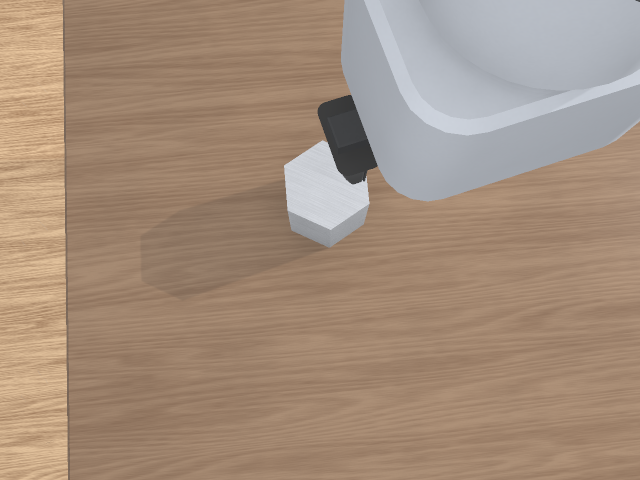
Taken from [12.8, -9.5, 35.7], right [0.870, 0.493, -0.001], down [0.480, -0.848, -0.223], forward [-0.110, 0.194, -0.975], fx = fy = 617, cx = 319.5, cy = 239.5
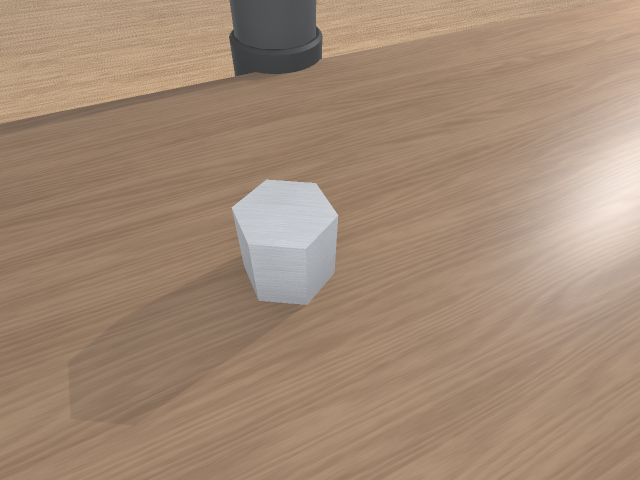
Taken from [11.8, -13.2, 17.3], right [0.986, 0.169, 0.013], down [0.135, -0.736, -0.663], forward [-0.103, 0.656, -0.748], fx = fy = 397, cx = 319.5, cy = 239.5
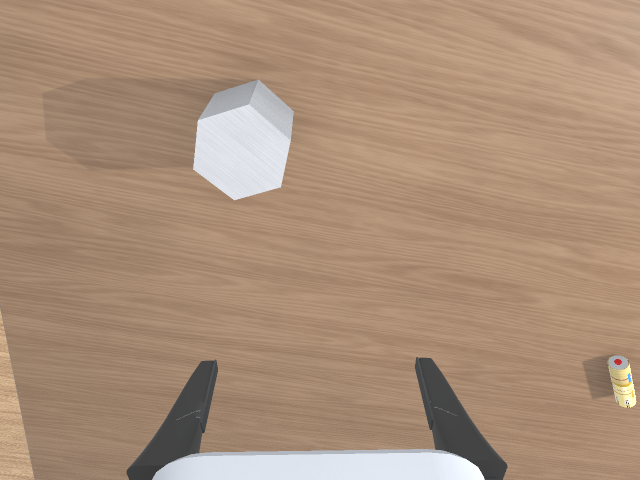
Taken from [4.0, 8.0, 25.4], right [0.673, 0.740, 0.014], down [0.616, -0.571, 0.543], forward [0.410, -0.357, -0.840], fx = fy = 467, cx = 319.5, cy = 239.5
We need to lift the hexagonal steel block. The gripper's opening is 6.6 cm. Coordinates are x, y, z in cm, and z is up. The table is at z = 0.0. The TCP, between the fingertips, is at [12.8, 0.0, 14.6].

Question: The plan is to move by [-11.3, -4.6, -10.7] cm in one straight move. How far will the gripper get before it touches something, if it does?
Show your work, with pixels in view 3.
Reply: Path of the gripper's tip: [316, 363] to [76, 109]
Height above the table: 14.6 cm to 3.9 cm
Nothing is in the way.
Answer: All the way
